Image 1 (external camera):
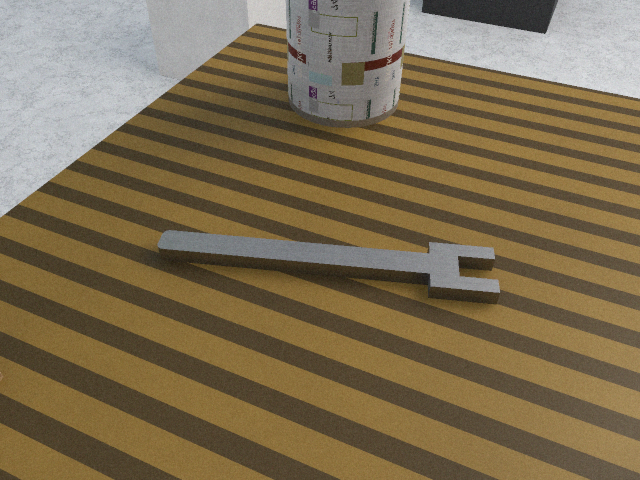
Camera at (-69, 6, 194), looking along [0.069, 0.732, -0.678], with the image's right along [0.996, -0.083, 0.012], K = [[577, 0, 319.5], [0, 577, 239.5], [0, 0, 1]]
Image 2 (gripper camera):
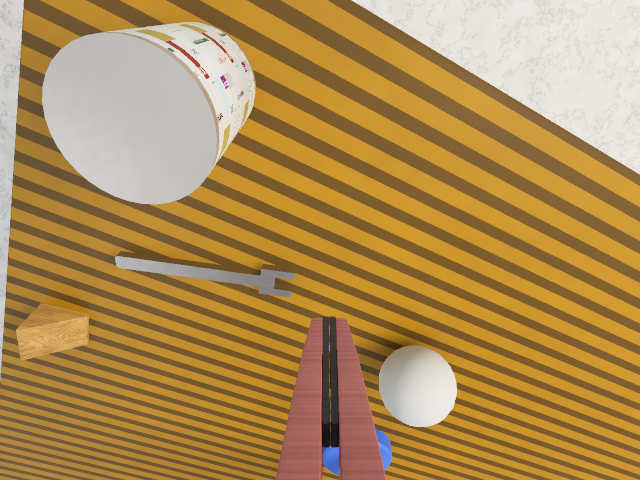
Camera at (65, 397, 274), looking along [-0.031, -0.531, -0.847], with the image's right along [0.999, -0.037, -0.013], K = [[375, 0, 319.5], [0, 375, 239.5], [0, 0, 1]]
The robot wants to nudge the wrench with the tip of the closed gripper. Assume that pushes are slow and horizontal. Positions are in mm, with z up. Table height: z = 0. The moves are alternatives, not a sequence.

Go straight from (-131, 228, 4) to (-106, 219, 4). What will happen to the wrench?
It slides along with almost no turn.

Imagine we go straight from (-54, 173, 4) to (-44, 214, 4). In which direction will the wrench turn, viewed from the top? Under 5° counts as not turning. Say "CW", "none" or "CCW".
CW

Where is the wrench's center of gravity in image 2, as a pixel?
(215, 272)
